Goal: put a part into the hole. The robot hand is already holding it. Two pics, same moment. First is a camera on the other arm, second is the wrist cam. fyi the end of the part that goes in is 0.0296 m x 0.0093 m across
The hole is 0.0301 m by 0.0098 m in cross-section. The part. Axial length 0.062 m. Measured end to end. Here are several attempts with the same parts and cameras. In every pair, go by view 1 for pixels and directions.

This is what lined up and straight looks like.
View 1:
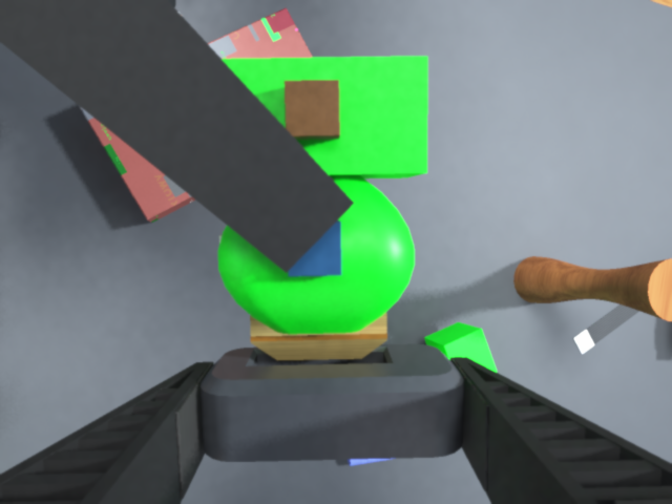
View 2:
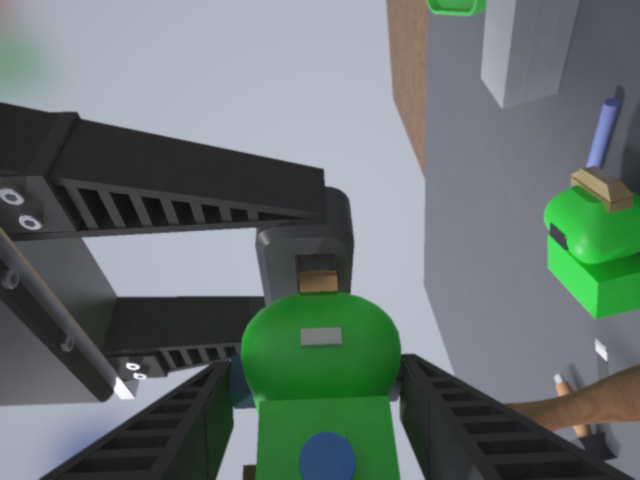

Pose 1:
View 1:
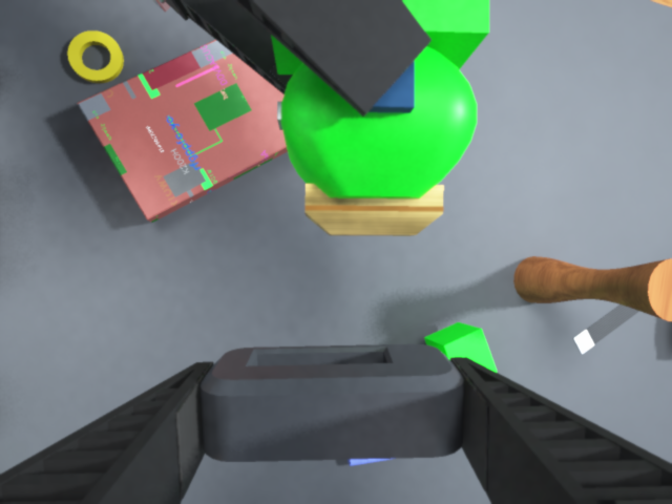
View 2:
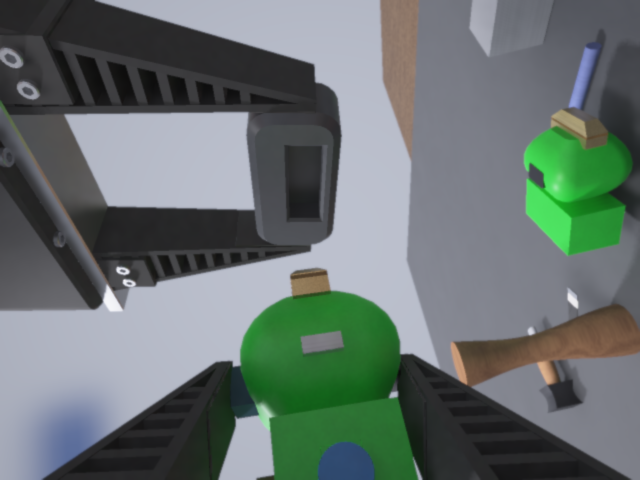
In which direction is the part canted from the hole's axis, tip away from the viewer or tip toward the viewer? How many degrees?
7° toward
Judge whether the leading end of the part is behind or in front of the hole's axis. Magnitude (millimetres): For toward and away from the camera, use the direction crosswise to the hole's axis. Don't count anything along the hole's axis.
0.6 mm behind
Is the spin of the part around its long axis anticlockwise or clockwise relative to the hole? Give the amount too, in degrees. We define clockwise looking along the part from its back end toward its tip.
2° anticlockwise
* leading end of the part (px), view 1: (371, 235)
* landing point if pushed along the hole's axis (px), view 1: (372, 354)
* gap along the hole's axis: 27.3 mm

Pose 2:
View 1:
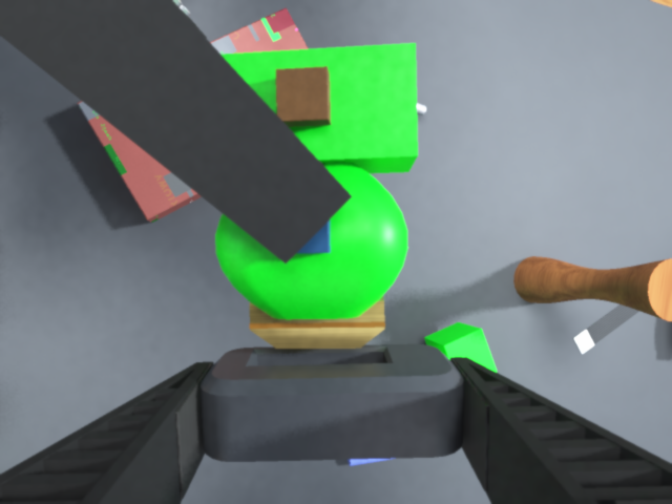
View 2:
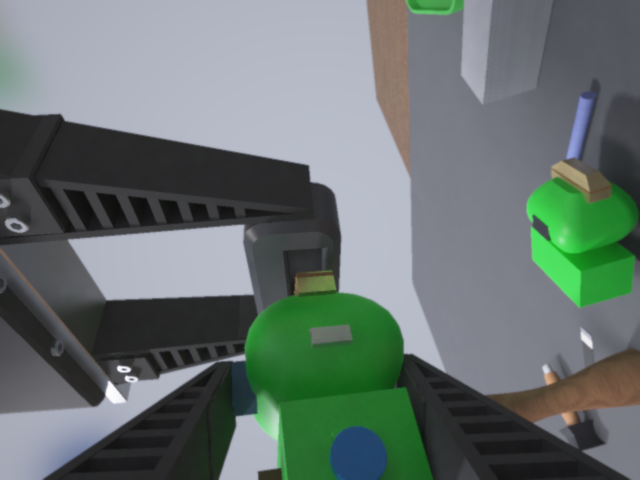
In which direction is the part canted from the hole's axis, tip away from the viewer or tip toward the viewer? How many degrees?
4° toward
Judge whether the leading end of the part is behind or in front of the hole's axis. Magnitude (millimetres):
0.2 mm behind
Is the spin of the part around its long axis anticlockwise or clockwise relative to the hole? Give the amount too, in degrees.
5° clockwise
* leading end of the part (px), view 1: (319, 345)
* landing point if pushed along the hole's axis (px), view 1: (319, 355)
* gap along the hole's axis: 2.4 mm

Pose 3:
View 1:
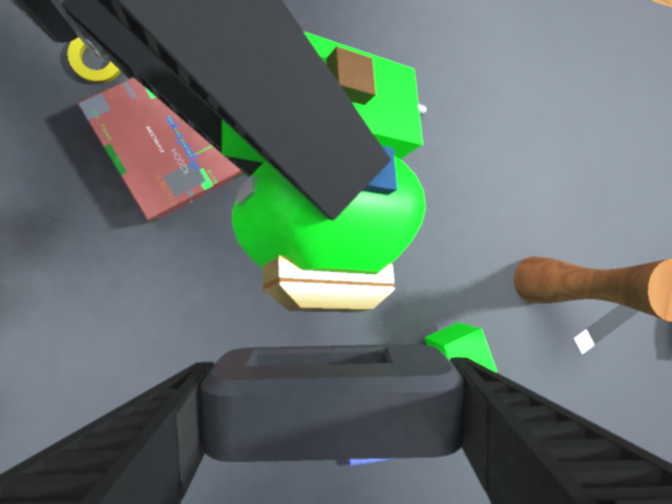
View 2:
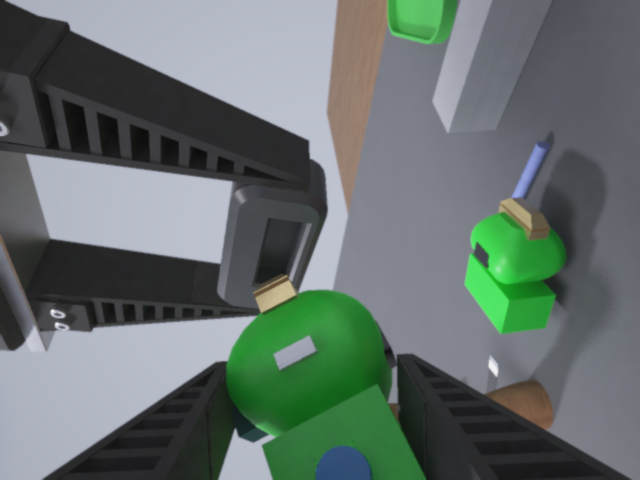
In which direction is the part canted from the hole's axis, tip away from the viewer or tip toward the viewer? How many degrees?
21° toward
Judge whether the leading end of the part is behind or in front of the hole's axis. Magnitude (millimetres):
1.5 mm behind
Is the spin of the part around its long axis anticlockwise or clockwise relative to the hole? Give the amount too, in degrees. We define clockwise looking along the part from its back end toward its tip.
30° anticlockwise
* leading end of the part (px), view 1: (332, 310)
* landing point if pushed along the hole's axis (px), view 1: (332, 353)
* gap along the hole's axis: 10.2 mm

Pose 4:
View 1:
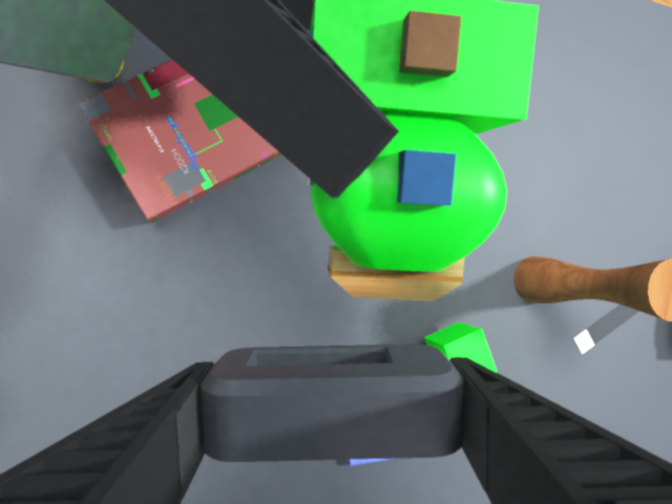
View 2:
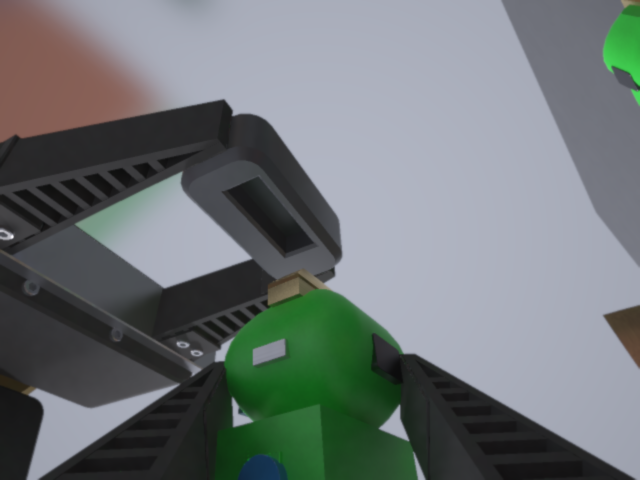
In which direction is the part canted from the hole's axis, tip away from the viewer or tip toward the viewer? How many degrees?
0°
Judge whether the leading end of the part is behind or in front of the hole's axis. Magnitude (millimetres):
4.1 mm behind
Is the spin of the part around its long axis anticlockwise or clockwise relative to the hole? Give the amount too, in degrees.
5° anticlockwise
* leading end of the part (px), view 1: (391, 296)
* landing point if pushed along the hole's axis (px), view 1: (391, 349)
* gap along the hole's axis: 12.8 mm
